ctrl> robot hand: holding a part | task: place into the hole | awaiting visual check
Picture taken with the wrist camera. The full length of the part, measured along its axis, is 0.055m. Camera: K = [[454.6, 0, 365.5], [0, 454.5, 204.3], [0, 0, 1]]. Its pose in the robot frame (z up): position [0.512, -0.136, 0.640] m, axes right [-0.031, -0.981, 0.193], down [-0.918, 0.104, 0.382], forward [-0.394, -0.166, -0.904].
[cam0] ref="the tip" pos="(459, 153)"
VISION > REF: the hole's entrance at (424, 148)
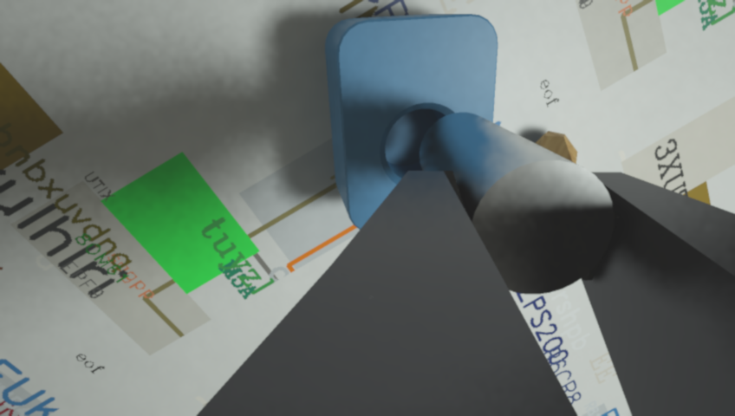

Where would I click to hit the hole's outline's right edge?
(460, 146)
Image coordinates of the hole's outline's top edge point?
(426, 110)
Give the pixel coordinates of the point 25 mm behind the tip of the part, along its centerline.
(486, 178)
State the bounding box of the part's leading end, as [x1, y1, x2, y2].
[419, 112, 500, 192]
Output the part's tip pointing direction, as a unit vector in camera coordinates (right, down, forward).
[-0.03, -0.32, 0.95]
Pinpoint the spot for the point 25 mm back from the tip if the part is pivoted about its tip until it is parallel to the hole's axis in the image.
(504, 186)
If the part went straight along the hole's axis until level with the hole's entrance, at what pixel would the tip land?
(447, 144)
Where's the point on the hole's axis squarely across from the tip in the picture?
(435, 158)
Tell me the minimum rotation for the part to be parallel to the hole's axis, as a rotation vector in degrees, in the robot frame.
[10, -5, 0]
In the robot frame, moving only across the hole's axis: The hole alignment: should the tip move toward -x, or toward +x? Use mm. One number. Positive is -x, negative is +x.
0.8
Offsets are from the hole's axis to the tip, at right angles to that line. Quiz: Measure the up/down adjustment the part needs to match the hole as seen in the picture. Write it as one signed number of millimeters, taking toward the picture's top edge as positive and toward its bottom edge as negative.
-1.0 mm
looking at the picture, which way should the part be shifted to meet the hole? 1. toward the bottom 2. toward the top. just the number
1
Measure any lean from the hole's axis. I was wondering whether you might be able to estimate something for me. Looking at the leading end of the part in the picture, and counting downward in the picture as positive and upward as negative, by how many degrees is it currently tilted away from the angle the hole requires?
+4°
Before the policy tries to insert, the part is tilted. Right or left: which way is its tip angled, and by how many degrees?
Right, 10 degrees
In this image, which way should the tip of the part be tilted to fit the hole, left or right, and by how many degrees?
Left, 10 degrees
